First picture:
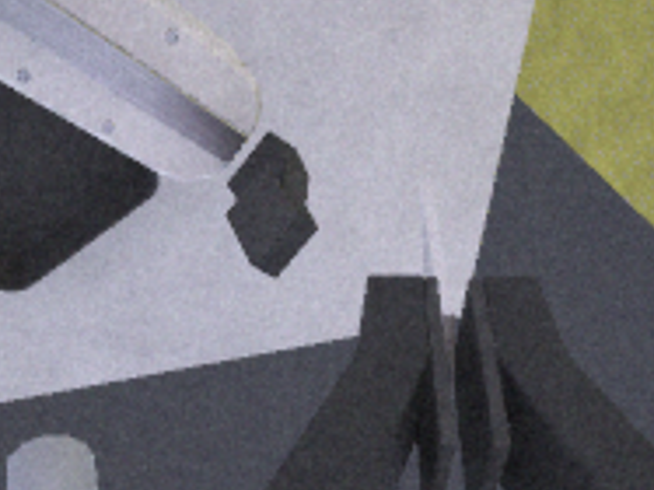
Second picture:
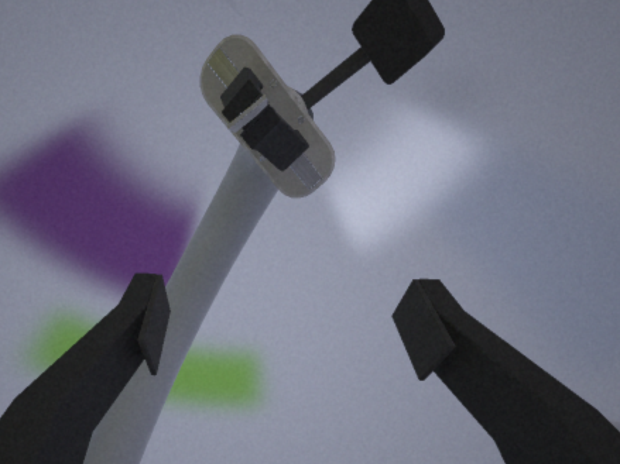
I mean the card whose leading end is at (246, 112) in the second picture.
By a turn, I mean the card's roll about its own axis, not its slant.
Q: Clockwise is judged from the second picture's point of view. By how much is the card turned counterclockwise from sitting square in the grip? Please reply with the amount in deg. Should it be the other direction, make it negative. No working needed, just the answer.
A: -8
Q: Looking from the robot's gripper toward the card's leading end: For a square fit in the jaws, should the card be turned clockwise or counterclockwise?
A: clockwise
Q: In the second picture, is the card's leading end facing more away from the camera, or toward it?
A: toward
